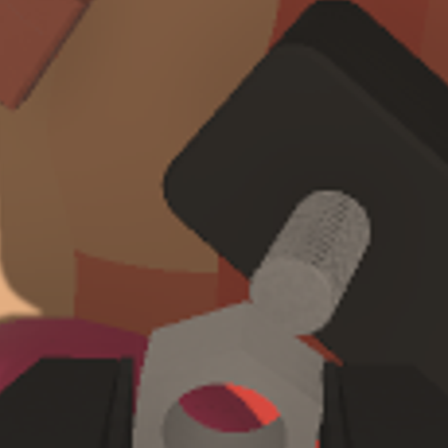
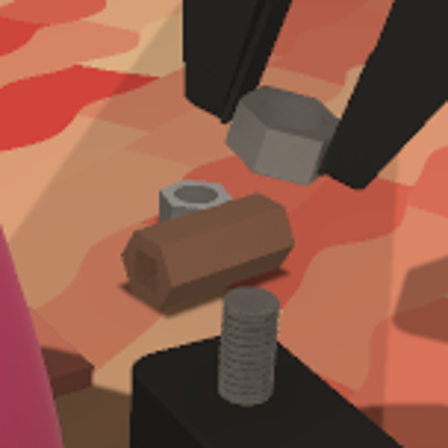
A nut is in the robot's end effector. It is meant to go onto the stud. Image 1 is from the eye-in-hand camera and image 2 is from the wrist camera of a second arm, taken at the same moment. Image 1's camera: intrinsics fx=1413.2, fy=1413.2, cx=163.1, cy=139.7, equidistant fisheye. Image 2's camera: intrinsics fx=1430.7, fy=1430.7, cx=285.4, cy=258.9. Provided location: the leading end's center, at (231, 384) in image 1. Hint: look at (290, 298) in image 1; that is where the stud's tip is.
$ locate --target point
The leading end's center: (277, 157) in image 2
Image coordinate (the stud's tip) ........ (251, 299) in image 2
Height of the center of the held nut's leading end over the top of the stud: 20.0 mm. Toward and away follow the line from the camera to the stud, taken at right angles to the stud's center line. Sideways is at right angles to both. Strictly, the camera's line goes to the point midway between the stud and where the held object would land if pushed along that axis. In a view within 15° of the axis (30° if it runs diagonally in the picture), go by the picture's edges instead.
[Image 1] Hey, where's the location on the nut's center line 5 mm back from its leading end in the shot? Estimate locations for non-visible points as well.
(226, 421)
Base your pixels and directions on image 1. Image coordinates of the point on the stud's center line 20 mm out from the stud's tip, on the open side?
(219, 421)
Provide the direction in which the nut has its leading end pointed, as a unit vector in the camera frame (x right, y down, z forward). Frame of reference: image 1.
[0.12, -0.39, 0.91]
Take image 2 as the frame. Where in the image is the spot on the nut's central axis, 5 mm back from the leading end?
(288, 124)
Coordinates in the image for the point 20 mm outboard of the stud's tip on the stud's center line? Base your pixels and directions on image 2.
(261, 165)
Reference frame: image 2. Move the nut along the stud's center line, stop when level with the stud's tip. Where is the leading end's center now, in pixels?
(267, 289)
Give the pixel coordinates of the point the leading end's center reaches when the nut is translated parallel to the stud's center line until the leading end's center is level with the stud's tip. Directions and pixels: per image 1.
(303, 263)
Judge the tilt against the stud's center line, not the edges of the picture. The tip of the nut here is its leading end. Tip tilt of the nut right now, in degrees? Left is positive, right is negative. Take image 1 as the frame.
+12°
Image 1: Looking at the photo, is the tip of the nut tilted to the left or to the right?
To the left.
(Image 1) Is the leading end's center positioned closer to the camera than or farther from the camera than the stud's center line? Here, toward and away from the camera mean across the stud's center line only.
closer
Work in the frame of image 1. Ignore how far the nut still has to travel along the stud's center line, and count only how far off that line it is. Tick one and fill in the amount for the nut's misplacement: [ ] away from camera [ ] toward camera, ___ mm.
Toward camera, 4 mm
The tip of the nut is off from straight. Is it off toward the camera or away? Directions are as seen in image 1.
away
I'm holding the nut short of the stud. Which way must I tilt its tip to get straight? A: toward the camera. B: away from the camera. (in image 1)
A
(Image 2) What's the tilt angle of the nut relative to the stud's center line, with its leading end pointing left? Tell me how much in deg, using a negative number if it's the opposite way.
+13
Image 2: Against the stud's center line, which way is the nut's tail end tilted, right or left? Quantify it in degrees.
13° right
